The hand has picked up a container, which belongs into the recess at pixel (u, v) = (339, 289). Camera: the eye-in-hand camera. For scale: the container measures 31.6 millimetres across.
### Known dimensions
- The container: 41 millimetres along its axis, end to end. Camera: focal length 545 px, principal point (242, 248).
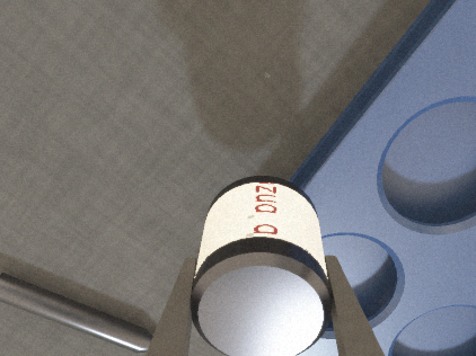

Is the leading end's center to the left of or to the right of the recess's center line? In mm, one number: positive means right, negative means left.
-18.5
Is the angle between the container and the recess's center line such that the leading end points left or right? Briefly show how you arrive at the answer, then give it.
Leading end at (262, 223)
30 mm back along its center line: (260, 286)
If it were straight, that would be at (268, 284)
The difference has a component of 8.1 px left
At about 4.2 px/mm, that's 8.1 / 4.2 = 1.9 mm
Its back end leans asin(1.9 / 30) = 4° that way, so its leading end points right
=> right
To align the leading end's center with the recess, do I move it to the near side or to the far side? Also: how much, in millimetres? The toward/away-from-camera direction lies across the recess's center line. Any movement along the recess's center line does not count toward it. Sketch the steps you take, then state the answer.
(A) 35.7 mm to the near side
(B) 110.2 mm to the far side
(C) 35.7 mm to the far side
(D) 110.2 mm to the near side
Leading end at (262, 223), recess at (339, 289)
Gap along the axis ≈ 9.3 mm
Pushed straight in, it lands at (260, 207)
Its miss has a component of 95.7 px to the near side
Scale that way ≈ 2.68 px/mm
Offset = 95.7 / 2.68 = 35.7 mm
=> C
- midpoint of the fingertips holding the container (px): (260, 263)
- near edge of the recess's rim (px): (330, 239)
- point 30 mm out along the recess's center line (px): (357, 351)
